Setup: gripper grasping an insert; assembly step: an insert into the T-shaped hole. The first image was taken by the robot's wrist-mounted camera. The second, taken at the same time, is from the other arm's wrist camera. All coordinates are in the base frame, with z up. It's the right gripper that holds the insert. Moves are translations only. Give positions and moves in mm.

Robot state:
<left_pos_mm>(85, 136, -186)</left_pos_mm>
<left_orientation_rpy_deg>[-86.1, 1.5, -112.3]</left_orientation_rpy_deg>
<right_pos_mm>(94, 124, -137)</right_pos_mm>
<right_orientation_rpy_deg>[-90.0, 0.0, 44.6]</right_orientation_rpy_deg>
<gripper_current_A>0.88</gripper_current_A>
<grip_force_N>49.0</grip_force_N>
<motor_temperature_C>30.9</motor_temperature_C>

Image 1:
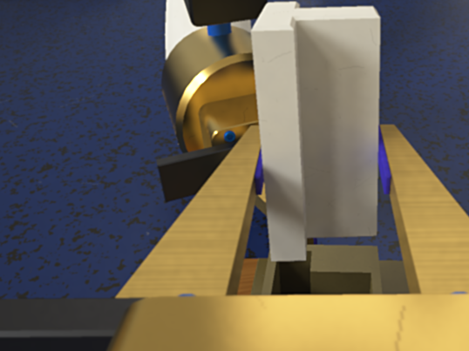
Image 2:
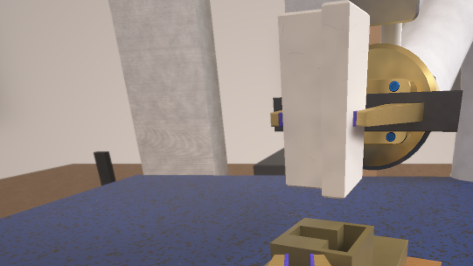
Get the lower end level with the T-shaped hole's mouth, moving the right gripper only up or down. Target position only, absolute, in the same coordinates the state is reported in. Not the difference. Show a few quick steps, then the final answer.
Now at (94, 124, -137)
Move by (0, 0, -21)
x: 94 + 0 = 94
y: 124 + 0 = 124
z: -137 - 21 = -158
Answer: (94, 124, -158)
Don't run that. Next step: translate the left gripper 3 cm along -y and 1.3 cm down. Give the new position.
(85, 106, -199)
